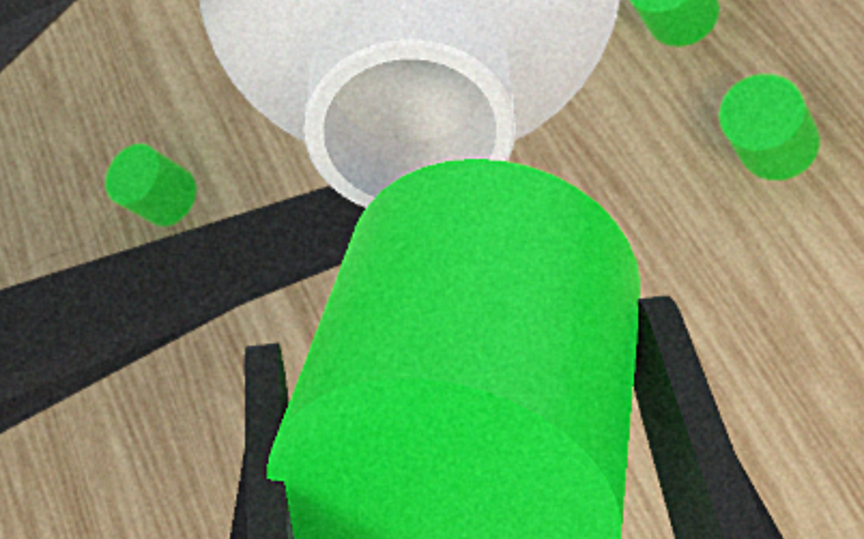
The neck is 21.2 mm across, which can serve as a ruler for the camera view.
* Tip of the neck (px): [409, 133]
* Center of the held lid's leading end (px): [492, 277]
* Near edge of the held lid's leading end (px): [489, 157]
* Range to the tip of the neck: 13.1 cm
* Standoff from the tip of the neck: 21 mm
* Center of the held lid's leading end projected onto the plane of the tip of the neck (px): [480, 145]
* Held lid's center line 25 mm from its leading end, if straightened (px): [512, 502]
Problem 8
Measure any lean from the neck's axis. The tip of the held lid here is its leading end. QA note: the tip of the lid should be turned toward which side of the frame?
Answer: Left
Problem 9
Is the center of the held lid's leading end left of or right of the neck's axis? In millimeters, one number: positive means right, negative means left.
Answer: 7
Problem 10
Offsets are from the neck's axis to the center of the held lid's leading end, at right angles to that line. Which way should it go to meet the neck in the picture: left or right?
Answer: Left
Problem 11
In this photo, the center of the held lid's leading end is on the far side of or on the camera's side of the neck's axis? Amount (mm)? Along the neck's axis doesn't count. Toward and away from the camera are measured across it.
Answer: Far side, 2 mm
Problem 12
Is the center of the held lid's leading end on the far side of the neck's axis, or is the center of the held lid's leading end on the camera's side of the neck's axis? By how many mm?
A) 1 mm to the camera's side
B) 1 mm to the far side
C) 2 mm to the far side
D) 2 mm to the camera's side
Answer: C
